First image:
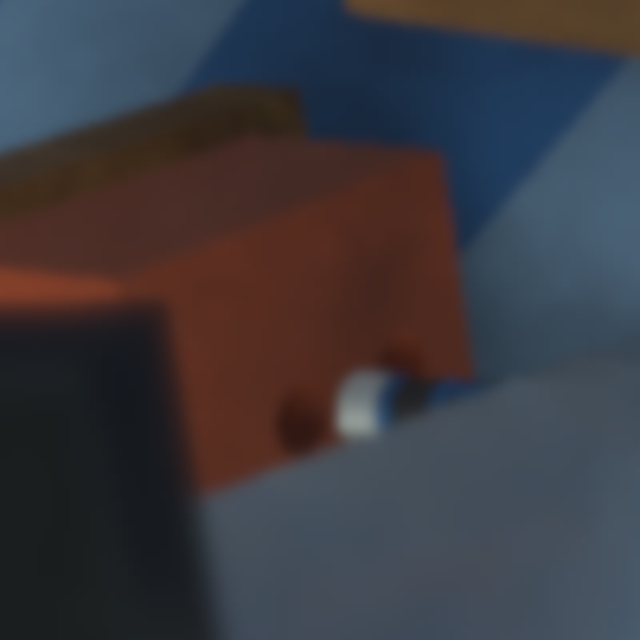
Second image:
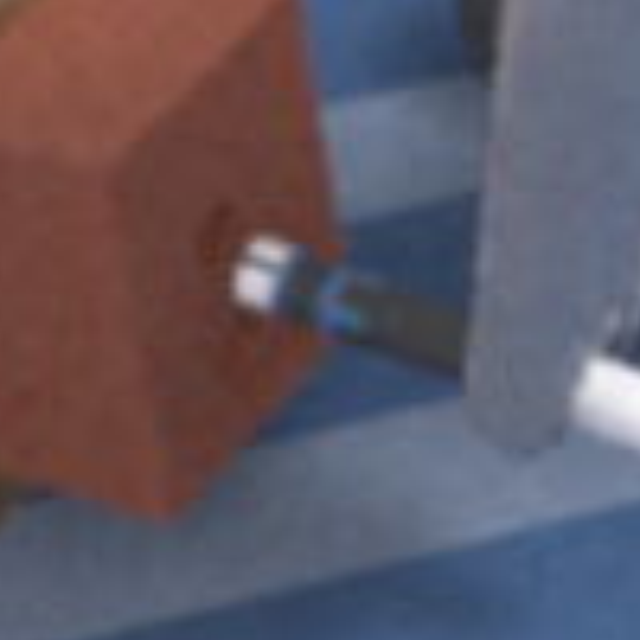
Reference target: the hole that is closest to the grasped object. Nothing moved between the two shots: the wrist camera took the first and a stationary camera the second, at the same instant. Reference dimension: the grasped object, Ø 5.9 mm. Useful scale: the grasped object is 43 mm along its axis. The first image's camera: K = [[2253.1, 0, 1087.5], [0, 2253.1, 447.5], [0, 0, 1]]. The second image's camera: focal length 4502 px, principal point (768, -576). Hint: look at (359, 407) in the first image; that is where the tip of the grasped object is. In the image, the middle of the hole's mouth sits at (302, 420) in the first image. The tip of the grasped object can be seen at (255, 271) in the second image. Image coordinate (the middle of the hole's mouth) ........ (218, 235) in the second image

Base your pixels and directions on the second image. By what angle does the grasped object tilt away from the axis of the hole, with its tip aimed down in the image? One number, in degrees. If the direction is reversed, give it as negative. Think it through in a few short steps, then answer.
Tip at (255, 271)
30 mm back along its center line: (548, 378)
If it were straight, that would be at (545, 351)
The difference has a component of 25.3 px down in the image
At about 11.92 px/mm, that's 25.3 / 11.92 = 2.1 mm
Its tail end leans asin(2.1 / 30) = 4° that way, so its tip points up in the image
=> -4

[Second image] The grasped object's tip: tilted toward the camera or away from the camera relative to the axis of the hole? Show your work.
Tip at (255, 271)
30 mm back along its center line: (548, 378)
If it were straight, that would be at (545, 351)
The difference has a component of 11.6 px away from the camera
At about 5.31 px/mm, that's 11.6 / 5.31 = 2.2 mm
Its tail end leans asin(2.2 / 30) = 4° that way, so its tip points toward the camera
=> toward

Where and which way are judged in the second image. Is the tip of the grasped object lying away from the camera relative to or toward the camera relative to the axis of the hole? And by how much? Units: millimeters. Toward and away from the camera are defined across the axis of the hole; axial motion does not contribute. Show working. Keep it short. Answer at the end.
The second image: tip at (255, 271), hole at (218, 235)
The first image: tip at (359, 407), hole at (302, 420)
Let g be the gap along the axis, d the offset away from the second image's camera, and s the offset downward in the second image
s ≈ 2.2 mm
In the second image it looks 4.0 mm out along the axis: 0.85 g + 0.52 d = 4.0
In the first image it looks -1.7 mm across the axis (down is positive): -0.95 d + 0.31 s = -1.7
Solving: g = 3.2 mm, d = 2.5 mm
=> away, 2.5 mm
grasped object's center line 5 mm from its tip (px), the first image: (412, 411)
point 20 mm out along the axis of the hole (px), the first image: (506, 448)
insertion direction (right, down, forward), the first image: [-0.93, -0.11, 0.35]
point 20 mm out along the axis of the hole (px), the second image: (409, 287)
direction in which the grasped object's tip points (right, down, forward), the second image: [-0.89, -0.23, 0.40]
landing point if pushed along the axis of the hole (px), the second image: (225, 263)
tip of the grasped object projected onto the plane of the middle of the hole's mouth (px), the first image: (328, 403)

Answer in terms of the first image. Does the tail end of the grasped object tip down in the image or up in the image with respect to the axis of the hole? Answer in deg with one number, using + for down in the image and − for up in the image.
-3
